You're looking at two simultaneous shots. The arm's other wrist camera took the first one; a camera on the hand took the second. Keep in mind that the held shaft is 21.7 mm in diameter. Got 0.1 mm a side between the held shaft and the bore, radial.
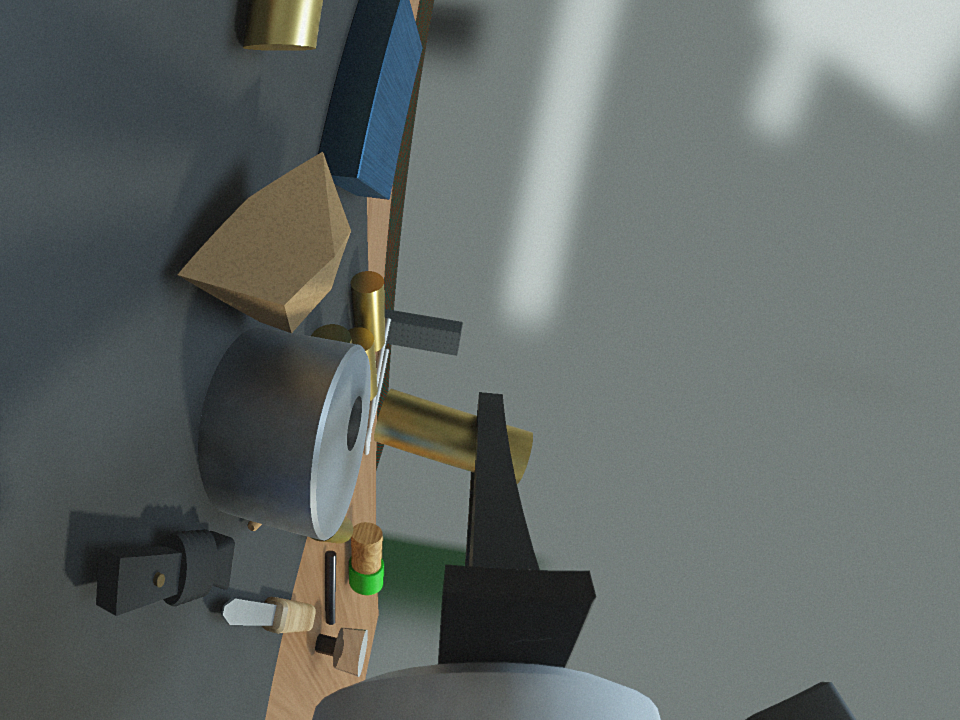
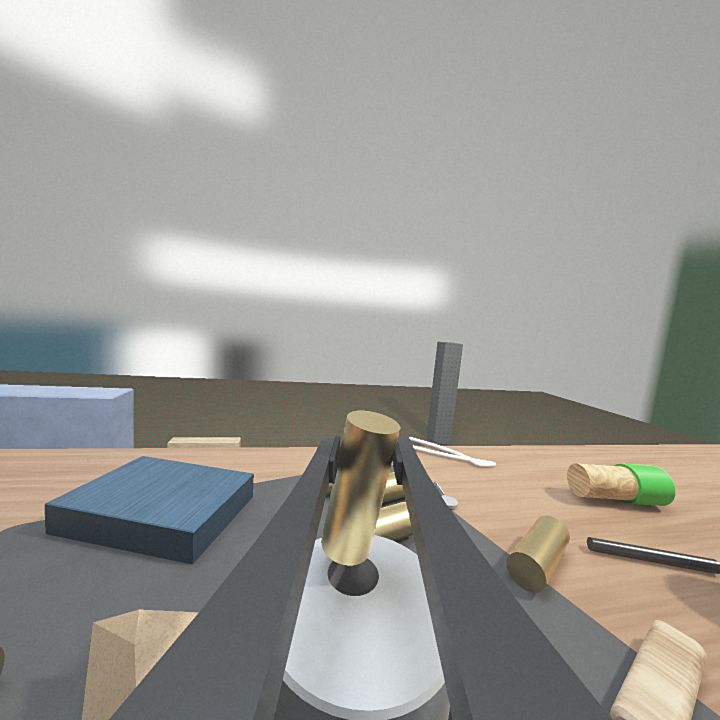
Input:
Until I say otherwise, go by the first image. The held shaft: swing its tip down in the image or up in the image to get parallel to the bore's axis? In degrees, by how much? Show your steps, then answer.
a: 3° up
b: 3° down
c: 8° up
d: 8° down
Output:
Tip at (383, 414)
50 mm back along its center line: (505, 453)
If it were straight, that would be at (509, 436)
The difference has a component of 17.2 px down in the image
At about 2.54 px/mm, that's 17.2 / 2.54 = 6.8 mm
Its back end leans asin(6.8 / 50) = 8° that way, so its tip points up in the image
Answer: d

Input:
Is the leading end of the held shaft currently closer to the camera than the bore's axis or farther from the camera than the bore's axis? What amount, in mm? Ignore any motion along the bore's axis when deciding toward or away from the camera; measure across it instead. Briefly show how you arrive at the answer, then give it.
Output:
The first image: tip at (383, 414), bore at (354, 423)
The second image: tip at (345, 543), bore at (353, 573)
Let g be the gap along the axis, d the offset away from the first image's camera, and s the offset downward in the first image
s ≈ -5.5 mm
In the first image it looks 10.4 mm out along the axis: 0.98 g + 0.21 d = 10.4
In the second image it looks -4.3 mm across the axis (right is positive): 0.46 d + 0.89 s = -4.3
Solving: g = 10.3 mm, d = 1.3 mm
Answer: Farther, 1.3 mm

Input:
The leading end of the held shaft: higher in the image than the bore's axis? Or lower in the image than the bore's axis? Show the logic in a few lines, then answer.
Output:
Tip at (383, 414), bore at (354, 423)
Gap along the axis ≈ 10.4 mm
Pushed straight in, it lands at (357, 409)
Its miss has a component of 14.0 px up in the image
Scale that way ≈ 2.54 px/mm
Offset = 14.0 / 2.54 = 5.5 mm
Answer: Higher
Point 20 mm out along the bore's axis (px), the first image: (404, 433)
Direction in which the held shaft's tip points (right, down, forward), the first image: [-0.95, -0.30, -0.02]
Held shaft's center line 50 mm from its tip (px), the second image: (369, 438)
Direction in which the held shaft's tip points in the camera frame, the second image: [-0.20, 0.96, 0.18]
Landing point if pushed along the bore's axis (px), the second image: (344, 565)

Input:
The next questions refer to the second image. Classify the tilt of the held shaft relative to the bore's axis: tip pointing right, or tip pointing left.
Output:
Left

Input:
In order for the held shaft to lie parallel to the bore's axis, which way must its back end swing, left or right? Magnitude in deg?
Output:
Left, 7°
